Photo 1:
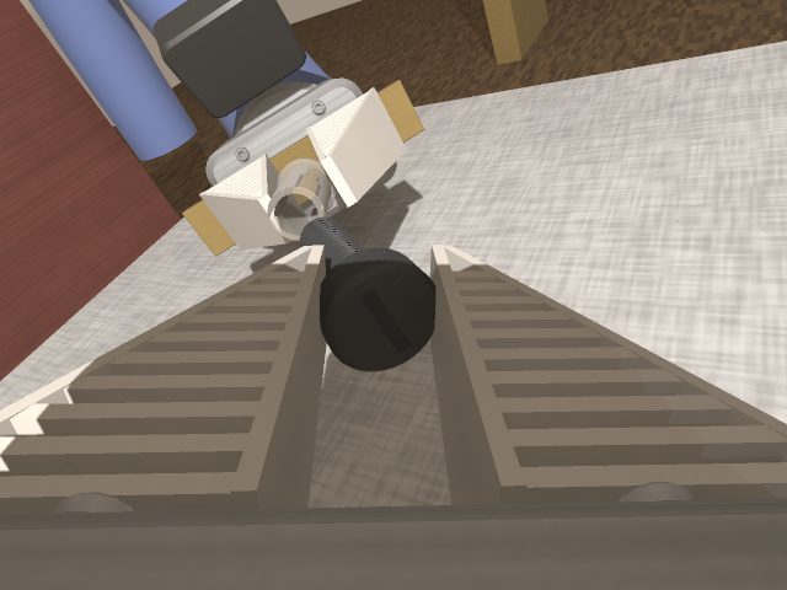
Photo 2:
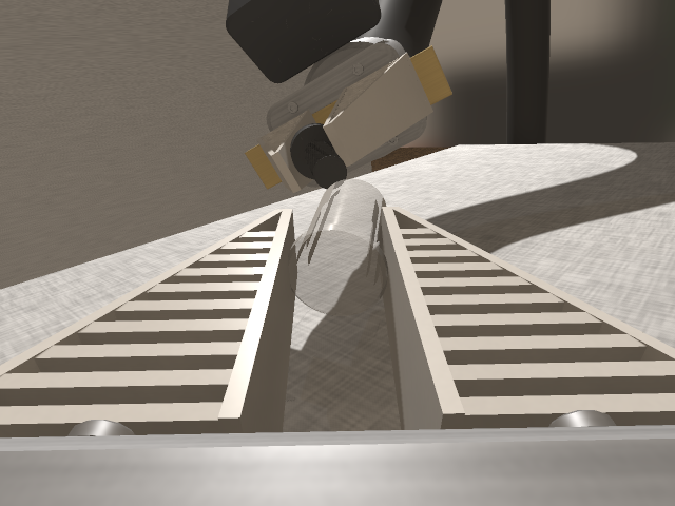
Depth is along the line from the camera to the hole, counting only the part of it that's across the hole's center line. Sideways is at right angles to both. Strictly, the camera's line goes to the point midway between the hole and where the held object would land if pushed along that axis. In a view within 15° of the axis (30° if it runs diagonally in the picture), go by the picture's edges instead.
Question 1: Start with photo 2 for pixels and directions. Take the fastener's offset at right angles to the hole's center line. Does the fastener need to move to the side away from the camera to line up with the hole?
No

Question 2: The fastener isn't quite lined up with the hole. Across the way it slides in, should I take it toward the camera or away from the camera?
toward

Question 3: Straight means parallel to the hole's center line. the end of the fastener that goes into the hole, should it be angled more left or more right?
left

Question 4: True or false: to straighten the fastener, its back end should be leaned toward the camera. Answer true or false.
true

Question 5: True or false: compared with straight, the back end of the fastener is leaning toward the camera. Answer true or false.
false

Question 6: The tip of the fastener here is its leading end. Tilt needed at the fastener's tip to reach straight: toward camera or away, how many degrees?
Away, 14°

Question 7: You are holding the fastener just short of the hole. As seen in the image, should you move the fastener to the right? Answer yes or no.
Yes

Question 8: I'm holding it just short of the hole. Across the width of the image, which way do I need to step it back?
To the right.
